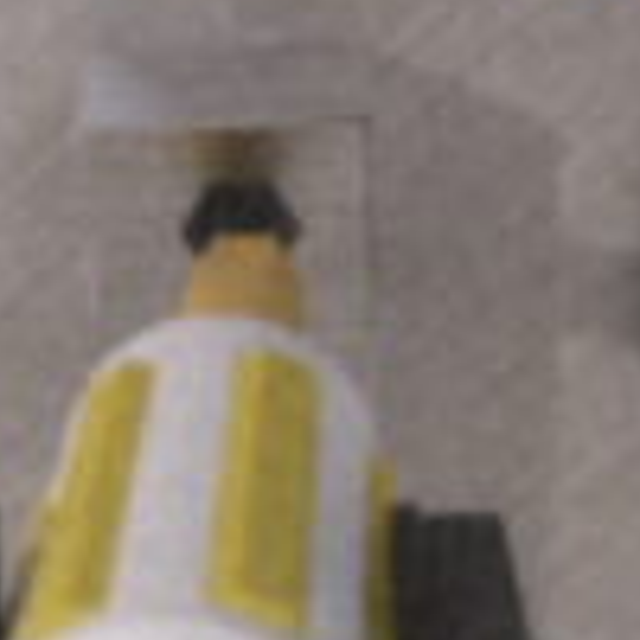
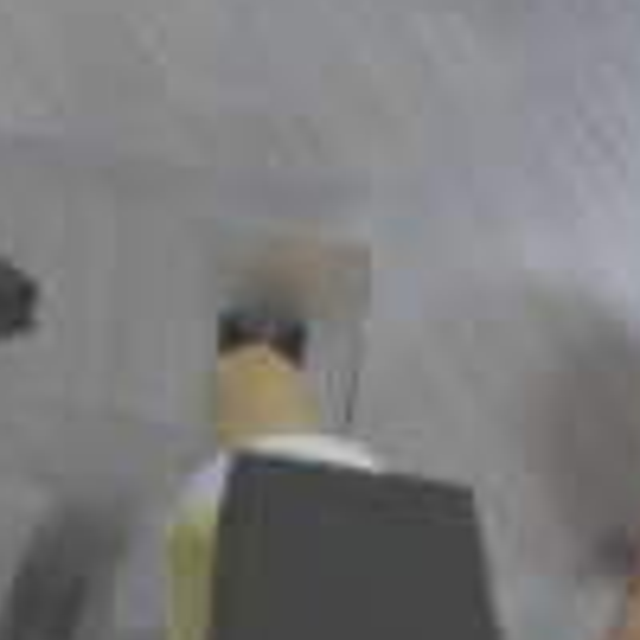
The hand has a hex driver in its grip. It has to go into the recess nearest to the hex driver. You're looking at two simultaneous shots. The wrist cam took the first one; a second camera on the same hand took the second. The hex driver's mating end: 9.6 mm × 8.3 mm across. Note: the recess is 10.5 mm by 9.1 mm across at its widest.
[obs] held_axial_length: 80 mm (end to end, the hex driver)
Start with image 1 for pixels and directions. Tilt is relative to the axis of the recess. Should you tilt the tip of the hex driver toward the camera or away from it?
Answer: toward

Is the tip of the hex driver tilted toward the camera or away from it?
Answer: away

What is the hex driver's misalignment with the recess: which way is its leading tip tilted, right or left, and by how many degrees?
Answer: Right, 4 degrees

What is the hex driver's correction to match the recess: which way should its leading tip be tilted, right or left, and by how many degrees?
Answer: Left, 4 degrees
